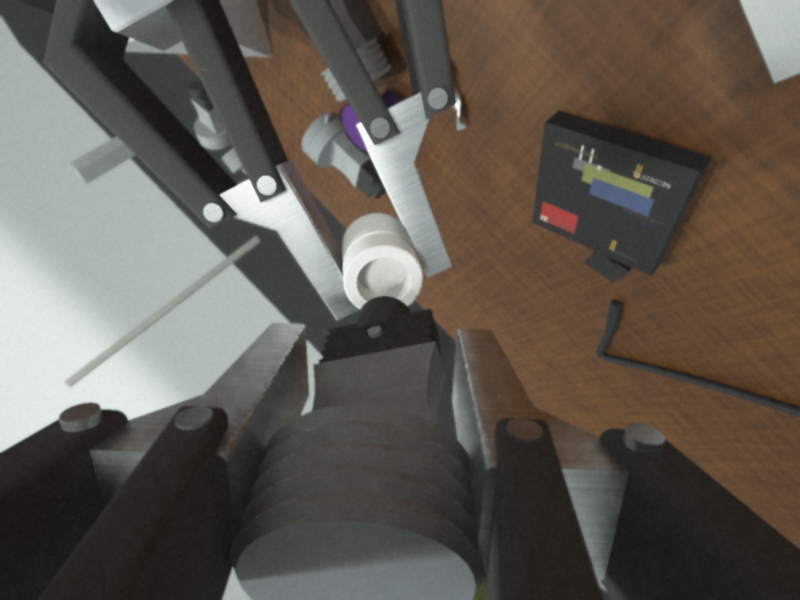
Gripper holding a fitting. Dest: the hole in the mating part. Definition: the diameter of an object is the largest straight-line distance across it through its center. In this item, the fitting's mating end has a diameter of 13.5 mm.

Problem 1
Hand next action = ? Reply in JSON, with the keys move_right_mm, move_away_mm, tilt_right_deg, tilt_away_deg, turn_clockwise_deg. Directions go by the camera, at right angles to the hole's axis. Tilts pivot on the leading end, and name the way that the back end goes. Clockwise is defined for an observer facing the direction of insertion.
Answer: {"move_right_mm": 1.2, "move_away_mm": -5.2, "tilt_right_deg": 10, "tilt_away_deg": -1, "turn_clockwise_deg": 0}
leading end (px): [385, 317]
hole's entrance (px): [383, 282]
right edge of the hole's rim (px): [410, 277]
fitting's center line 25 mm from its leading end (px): [377, 389]
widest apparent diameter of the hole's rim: 55 px
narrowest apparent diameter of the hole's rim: 48 px
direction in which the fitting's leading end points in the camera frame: [0.04, -0.56, 0.83]
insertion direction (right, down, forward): [-0.13, -0.52, 0.84]
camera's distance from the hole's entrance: 11.8 cm
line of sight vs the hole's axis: 30°

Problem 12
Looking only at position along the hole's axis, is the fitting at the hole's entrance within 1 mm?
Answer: no
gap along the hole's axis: 0.0084 m
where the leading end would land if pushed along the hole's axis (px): [382, 299]
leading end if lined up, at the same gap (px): [387, 299]
